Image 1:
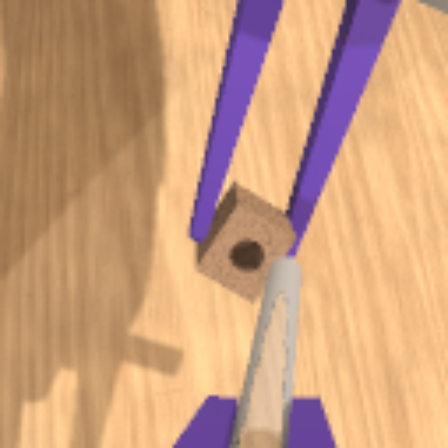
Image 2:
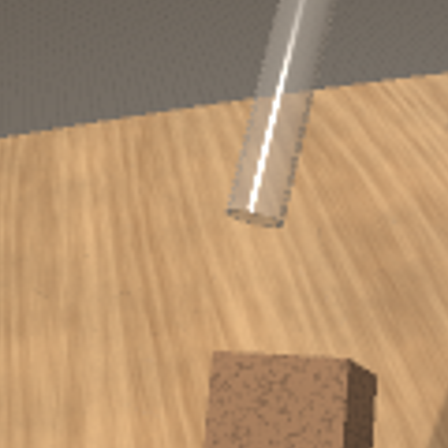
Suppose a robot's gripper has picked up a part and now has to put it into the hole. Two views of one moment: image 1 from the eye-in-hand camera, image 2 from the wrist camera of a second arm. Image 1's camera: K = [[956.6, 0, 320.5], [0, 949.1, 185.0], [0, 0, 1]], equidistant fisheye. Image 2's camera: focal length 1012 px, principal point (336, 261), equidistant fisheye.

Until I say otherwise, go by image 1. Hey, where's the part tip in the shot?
(284, 272)
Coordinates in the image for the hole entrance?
(247, 256)
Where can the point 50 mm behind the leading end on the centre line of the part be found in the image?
(277, 324)
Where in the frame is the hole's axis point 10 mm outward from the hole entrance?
(249, 265)
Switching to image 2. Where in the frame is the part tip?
(254, 218)
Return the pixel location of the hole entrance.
(296, 364)
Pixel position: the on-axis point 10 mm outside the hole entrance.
(301, 300)
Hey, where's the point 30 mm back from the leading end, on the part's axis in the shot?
(297, 43)
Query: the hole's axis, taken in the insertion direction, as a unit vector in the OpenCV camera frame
[-0.07, 0.98, -0.20]
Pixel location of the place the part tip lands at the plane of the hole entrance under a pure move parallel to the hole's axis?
(241, 356)
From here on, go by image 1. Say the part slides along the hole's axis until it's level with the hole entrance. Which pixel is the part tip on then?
(278, 252)
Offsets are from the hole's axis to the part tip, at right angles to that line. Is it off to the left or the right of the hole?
right
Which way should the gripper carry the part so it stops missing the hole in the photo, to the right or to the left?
It should carry it to the left.
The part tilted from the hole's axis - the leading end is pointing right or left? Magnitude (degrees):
Right, 6 degrees
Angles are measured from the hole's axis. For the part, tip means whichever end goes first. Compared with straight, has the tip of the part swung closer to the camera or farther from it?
farther
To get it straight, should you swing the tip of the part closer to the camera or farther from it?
closer
